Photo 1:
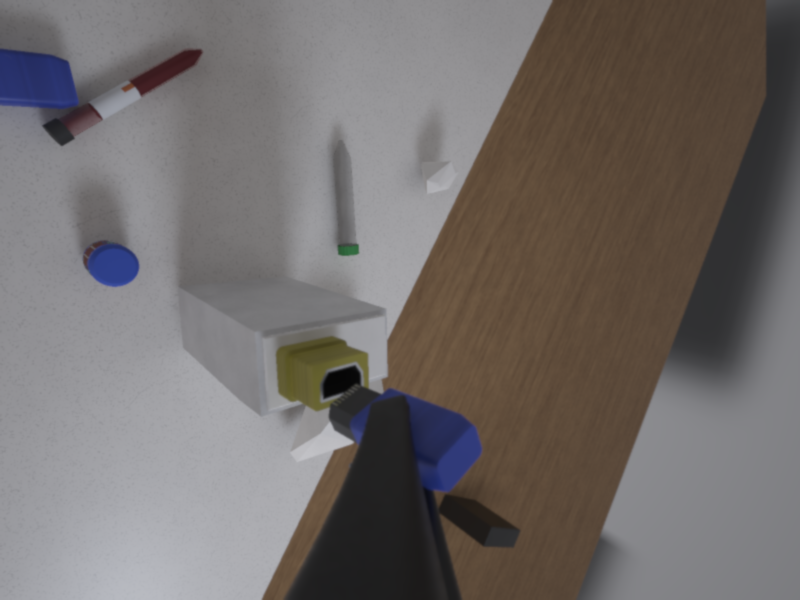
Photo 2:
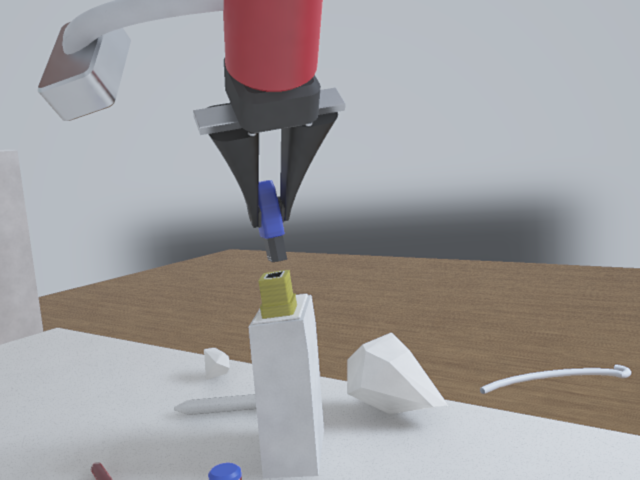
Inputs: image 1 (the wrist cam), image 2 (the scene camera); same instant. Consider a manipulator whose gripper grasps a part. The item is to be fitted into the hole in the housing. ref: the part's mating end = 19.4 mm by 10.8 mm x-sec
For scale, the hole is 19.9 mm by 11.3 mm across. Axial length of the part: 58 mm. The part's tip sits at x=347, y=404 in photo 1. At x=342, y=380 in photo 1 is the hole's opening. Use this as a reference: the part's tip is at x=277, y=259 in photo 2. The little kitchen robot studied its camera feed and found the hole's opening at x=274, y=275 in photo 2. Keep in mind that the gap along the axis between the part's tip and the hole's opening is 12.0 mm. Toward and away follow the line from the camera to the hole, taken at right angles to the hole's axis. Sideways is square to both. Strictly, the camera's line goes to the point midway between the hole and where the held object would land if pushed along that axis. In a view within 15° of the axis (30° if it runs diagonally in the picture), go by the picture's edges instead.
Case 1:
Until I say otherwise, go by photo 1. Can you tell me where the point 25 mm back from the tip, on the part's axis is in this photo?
x=388, y=423
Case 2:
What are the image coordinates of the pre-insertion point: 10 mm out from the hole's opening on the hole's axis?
x=356, y=387
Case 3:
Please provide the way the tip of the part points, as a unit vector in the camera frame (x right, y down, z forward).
[-0.66, -0.10, 0.74]
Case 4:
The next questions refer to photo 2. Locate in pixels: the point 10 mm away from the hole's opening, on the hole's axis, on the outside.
x=272, y=261
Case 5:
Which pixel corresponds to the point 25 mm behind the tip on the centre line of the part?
x=270, y=226
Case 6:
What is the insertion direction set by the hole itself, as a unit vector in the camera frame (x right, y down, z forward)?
[0.14, 0.98, 0.14]
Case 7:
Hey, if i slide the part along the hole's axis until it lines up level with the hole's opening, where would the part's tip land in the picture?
x=279, y=275
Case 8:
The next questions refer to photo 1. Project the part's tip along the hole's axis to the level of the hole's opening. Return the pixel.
x=331, y=395
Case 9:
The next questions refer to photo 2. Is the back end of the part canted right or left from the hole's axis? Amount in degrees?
2° left
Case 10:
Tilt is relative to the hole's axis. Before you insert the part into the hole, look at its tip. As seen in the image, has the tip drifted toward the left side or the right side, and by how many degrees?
The right side, 2 degrees
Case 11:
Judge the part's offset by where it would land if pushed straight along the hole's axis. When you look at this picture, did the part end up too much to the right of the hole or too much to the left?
right
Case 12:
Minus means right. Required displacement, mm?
4 mm
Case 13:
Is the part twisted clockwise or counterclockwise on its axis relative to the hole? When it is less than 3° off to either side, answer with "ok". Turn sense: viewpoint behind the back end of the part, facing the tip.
Counterclockwise
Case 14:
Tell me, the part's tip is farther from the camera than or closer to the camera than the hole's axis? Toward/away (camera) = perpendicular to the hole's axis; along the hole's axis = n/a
Closer
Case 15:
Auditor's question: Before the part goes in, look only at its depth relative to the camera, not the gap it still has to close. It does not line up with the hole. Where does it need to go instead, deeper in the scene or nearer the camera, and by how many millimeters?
Deeper in the scene, 7 mm
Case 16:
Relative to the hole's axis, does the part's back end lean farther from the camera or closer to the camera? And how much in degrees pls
0°
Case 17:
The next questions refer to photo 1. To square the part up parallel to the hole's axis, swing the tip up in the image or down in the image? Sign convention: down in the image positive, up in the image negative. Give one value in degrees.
-2
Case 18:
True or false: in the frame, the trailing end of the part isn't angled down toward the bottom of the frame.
True
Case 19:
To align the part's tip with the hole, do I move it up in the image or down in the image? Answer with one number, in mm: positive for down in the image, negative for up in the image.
-7
